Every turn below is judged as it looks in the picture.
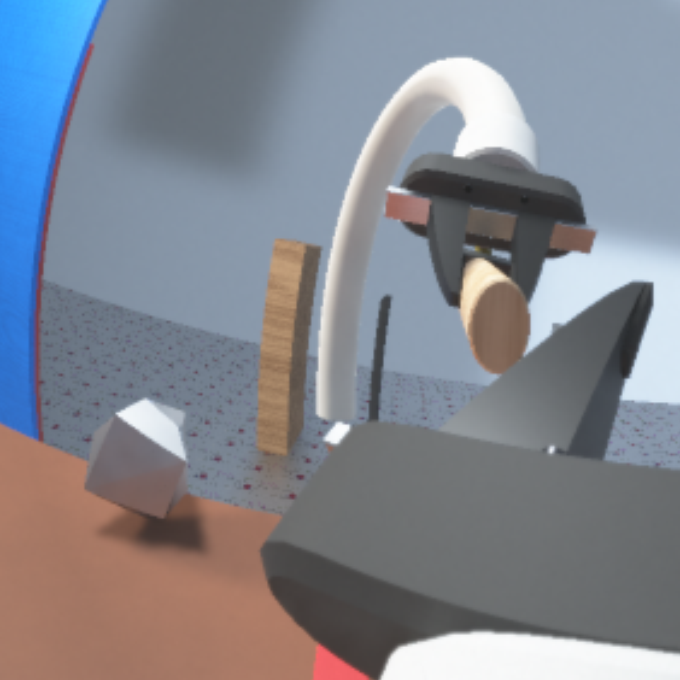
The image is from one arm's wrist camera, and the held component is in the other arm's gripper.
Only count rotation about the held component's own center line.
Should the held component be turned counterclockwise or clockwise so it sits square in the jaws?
Clockwise
